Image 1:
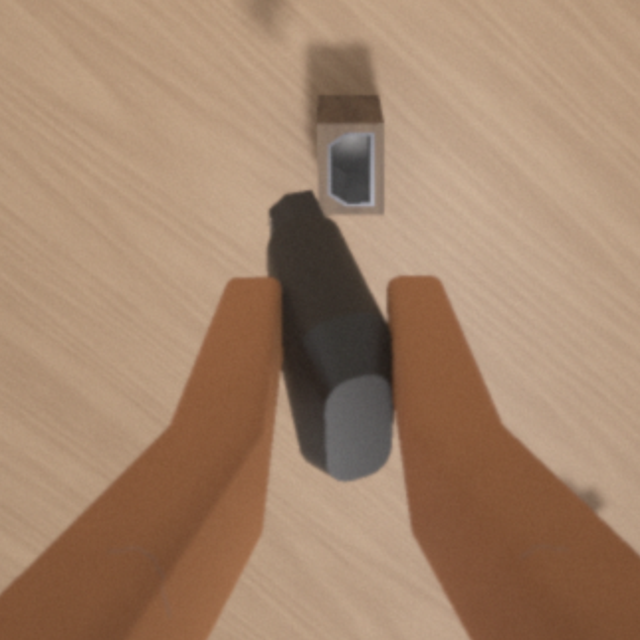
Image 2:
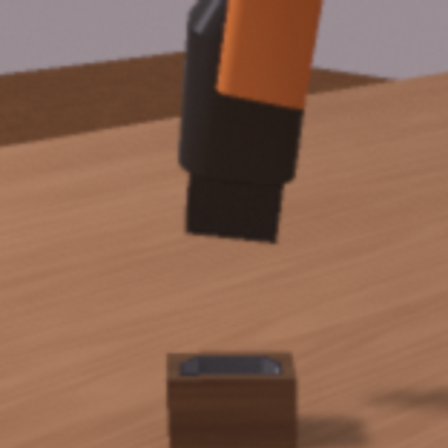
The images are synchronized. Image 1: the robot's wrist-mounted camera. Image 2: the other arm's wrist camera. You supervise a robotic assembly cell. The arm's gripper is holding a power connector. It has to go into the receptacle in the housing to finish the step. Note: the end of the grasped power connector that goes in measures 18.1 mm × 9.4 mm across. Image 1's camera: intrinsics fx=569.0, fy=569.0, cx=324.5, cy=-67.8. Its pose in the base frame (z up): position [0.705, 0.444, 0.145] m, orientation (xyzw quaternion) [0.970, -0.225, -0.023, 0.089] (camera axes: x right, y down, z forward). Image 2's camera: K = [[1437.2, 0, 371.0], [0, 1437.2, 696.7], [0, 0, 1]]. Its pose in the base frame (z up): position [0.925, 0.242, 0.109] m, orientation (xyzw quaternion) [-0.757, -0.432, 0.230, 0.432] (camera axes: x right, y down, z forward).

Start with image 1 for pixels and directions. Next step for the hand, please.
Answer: Tilt the power connector's rear end 15° to the left and 7° further from the camera, pivoting on its leading end. Move the power connector 13.4 mm to the right and 0.6 mm further from the camera. Then slide it straight in.
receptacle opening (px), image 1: x=350, y=170
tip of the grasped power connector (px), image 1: x=291, y=233
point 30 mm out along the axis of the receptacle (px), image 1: x=356, y=259
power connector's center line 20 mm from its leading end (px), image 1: x=314, y=298
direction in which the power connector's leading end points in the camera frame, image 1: [-0.26, -0.06, 0.96]
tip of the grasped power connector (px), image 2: x=230, y=227
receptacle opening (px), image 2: x=230, y=365
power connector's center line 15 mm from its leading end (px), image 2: x=237, y=155
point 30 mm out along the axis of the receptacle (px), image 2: x=226, y=210
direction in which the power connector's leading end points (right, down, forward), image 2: [-0.16, 0.68, 0.71]
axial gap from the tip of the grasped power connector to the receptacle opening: 23.7 mm
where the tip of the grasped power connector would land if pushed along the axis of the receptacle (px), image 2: x=233, y=344
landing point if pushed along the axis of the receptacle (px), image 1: x=297, y=167
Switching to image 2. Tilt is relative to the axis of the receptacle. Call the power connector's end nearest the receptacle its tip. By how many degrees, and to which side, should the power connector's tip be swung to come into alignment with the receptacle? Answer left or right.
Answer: 7 degrees, right
